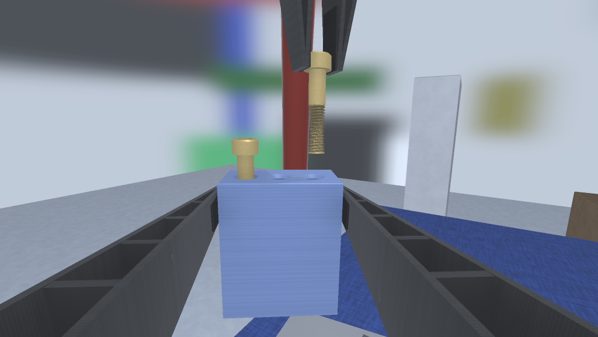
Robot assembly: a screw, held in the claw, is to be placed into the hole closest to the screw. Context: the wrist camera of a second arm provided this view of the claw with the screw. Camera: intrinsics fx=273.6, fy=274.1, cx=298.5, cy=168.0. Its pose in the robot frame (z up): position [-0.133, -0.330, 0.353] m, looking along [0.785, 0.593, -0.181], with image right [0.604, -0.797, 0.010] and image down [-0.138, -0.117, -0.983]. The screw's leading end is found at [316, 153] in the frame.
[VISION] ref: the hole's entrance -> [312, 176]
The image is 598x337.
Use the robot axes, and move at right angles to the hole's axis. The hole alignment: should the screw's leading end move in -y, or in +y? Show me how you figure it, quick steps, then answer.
Move right ≈ -1.3 mm, along [0.56, -0.83, 0.00]
Move away from the camera ≈ 2.5 mm, along [0.83, 0.55, 0.02]
y: -1.3 × -0.83 + 2.5 × 0.55 = 2.5 mm
Answer: +y
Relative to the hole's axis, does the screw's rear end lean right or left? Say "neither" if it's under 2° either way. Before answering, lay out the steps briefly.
Leading end at [316, 153]
30 mm back along its center line: [317, 87]
If it were straight, that would be at [318, 86]
The difference has a component of 0.8 px left
At about 2.22 px/mm, that's 0.8 / 2.22 = 0.4 mm
Its rear end leans asin(0.4 / 30) = 1° that way, so its leading end points right
Answer: neither
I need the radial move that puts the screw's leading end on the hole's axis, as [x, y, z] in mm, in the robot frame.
[1.3, 2.5, 0.0]
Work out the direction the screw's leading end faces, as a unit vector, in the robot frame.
[-0.04, -0.04, -1.00]
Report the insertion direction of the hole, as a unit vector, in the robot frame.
[0.01, 0.01, -1.00]
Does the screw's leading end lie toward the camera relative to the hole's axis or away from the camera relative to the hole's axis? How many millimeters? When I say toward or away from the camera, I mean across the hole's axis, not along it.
toward, 2.5 mm
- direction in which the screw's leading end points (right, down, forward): [-0.01, 0.99, 0.13]
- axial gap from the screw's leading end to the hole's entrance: 11.8 mm
